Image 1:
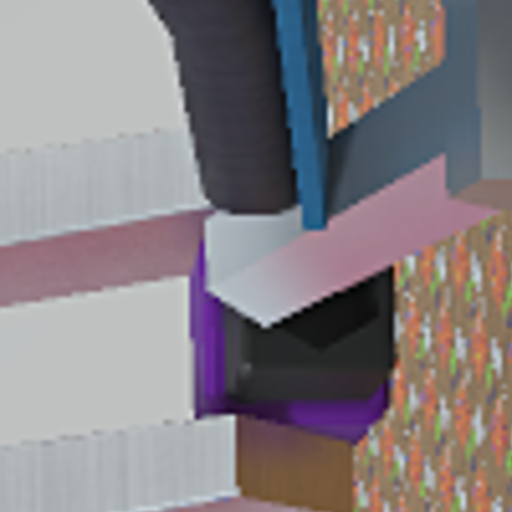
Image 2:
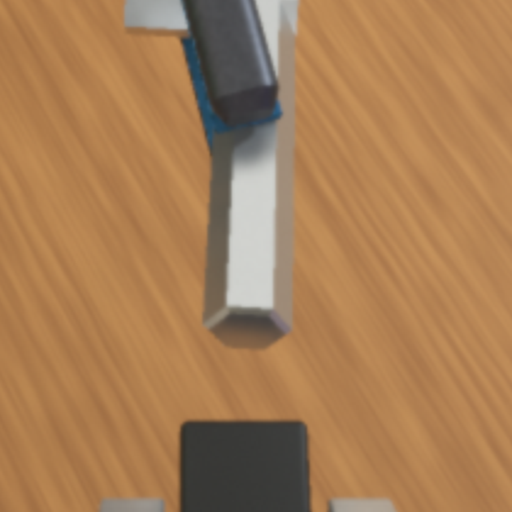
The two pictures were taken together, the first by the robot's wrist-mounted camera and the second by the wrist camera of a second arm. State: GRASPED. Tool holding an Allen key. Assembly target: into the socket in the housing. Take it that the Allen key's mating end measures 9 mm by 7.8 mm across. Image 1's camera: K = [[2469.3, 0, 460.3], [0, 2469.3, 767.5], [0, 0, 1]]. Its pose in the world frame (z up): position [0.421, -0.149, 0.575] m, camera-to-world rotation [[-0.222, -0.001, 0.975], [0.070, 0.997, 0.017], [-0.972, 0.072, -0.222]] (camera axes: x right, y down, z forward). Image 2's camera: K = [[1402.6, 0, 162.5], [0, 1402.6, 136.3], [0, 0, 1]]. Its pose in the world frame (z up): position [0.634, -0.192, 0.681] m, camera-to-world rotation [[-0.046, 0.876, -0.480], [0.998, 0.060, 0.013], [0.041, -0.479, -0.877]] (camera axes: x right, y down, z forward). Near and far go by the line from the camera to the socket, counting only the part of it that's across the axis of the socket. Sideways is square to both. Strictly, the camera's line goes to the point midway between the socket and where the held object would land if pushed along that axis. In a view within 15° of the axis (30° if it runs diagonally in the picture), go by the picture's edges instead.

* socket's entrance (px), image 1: (318, 283)
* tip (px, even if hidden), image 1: (260, 259)
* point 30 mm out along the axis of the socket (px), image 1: (385, 161)
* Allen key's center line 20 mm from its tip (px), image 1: (363, 200)
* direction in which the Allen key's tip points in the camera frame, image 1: [-0.38, -0.02, 0.93]
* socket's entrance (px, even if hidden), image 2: (241, 434)
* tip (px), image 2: (247, 332)
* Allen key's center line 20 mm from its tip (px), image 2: (252, 171)
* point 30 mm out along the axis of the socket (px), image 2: (234, 164)
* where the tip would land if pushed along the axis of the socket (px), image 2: (249, 421)
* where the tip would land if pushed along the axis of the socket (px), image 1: (246, 291)
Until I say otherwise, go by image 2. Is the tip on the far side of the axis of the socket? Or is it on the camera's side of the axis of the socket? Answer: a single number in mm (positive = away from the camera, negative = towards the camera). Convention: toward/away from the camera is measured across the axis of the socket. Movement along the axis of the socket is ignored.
-5
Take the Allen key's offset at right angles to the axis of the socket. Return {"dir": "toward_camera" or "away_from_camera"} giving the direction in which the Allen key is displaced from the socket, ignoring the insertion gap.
{"dir": "toward_camera"}
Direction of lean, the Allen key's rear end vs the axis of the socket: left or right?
right
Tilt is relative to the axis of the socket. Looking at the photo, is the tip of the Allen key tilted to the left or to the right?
To the left.
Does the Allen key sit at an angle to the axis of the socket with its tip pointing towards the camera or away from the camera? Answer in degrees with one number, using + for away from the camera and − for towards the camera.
-11.5
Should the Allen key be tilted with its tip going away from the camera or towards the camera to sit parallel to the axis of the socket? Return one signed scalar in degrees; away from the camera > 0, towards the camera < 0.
+11.5
